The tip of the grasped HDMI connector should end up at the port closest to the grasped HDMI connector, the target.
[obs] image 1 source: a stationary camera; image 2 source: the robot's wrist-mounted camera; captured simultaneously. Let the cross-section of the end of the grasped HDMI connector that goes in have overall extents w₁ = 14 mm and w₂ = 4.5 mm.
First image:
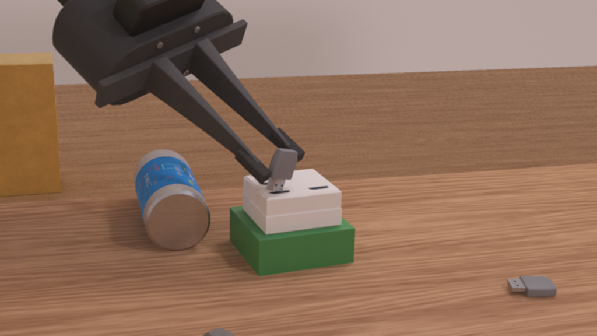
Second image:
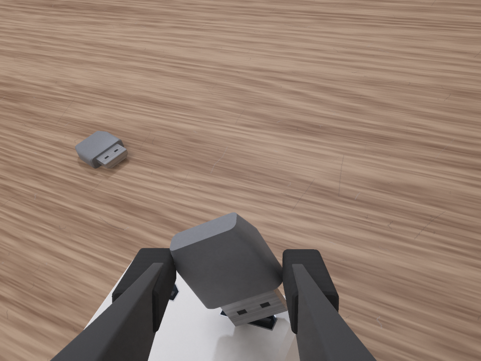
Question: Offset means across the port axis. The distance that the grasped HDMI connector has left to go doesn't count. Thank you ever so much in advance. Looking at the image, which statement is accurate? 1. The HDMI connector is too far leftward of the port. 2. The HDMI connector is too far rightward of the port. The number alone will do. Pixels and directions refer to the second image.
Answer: 2

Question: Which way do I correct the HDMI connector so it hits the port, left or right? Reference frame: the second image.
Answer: left

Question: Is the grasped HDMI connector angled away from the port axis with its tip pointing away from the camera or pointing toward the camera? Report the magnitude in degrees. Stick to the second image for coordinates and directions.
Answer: Toward, 11°

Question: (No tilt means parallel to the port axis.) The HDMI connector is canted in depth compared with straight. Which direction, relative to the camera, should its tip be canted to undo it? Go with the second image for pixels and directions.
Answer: Away from the camera

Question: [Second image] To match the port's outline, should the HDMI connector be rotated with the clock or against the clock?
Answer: with

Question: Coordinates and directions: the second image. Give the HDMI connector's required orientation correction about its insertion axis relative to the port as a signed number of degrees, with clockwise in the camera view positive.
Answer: 25°

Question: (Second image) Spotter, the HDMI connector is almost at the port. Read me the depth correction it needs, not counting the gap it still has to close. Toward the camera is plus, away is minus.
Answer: -2 mm

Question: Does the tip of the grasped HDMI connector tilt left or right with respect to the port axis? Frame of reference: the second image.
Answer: Right

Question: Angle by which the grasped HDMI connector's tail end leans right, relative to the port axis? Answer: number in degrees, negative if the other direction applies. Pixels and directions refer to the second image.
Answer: -13
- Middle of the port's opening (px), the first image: x=280, y=192
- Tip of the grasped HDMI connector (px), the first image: x=274, y=190
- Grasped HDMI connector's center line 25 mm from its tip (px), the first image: x=285, y=155
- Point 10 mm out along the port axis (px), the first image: x=280, y=178
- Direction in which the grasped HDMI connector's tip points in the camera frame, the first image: [-0.30, 0.94, 0.19]
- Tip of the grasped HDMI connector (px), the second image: x=261, y=312
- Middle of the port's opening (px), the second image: x=249, y=313
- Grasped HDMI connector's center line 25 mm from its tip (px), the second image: x=211, y=243
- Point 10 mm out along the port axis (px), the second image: x=240, y=289
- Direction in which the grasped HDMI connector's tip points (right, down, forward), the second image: [0.47, 0.73, 0.50]
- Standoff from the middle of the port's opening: 2 mm
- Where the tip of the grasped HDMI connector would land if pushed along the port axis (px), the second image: x=263, y=316
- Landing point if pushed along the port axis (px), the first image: x=274, y=193
